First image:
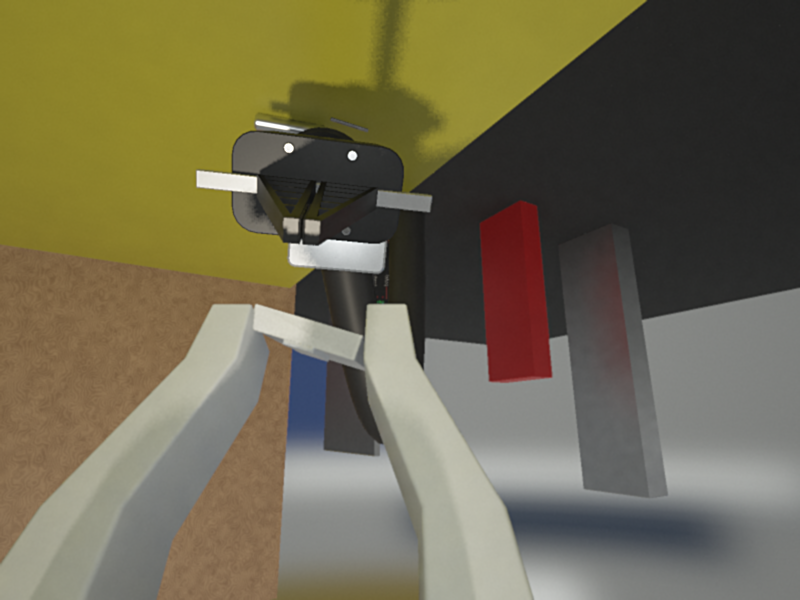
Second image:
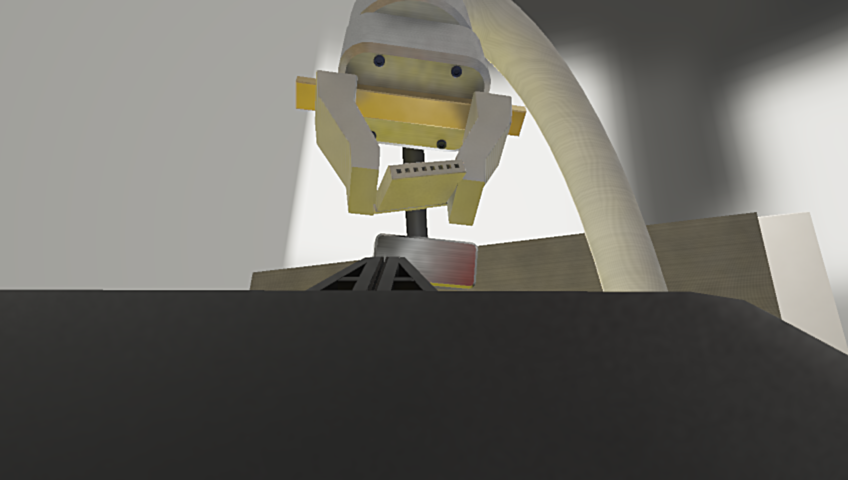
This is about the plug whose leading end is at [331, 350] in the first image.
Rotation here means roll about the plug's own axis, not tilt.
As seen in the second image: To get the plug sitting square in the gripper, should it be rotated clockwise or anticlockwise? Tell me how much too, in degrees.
Clockwise, 18 degrees

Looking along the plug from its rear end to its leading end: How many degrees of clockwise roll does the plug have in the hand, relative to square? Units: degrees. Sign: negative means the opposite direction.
18

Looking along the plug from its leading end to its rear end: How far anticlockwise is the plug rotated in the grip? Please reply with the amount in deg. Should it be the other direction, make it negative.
18
